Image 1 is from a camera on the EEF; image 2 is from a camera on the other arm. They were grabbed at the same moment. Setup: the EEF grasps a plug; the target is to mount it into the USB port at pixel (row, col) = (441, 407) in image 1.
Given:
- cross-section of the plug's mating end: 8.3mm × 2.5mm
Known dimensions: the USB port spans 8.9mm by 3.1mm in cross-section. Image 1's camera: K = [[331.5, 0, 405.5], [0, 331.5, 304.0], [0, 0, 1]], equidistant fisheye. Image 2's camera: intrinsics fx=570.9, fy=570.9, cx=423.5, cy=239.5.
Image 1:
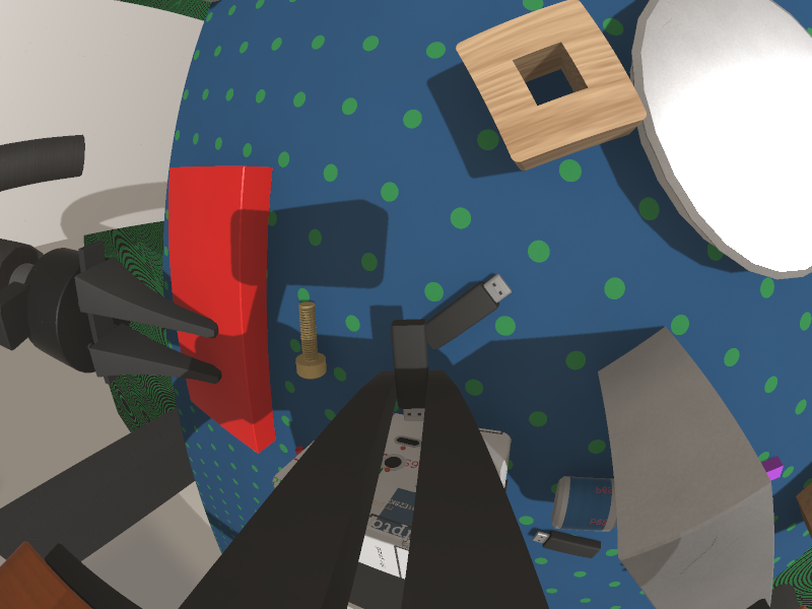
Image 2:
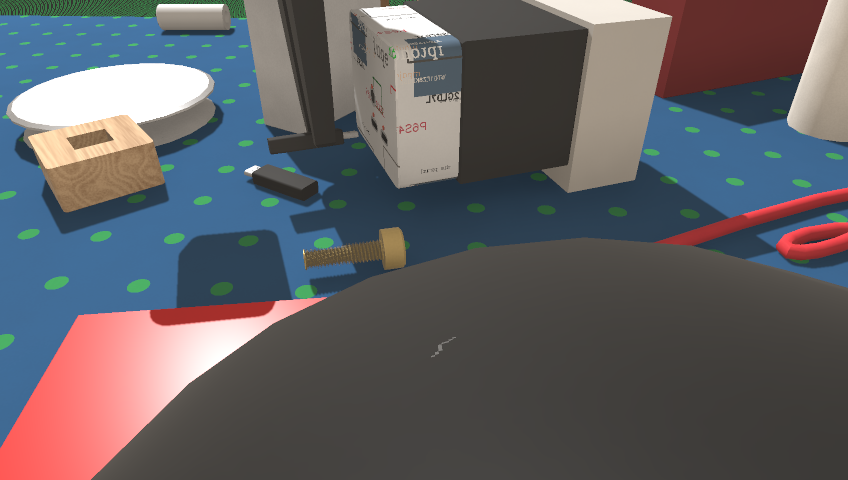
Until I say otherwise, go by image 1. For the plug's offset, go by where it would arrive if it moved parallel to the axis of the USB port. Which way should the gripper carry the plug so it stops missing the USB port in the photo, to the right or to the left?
It should carry it to the left.

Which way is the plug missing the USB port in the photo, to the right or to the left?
It's missing it to the right.

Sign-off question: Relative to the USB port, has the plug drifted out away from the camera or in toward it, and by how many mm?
Out away from the camera, 3 mm

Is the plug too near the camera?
No

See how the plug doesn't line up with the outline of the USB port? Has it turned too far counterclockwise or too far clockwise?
counterclockwise

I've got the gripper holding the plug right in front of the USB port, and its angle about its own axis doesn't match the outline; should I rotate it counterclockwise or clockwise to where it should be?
Rotate it 19° clockwise.
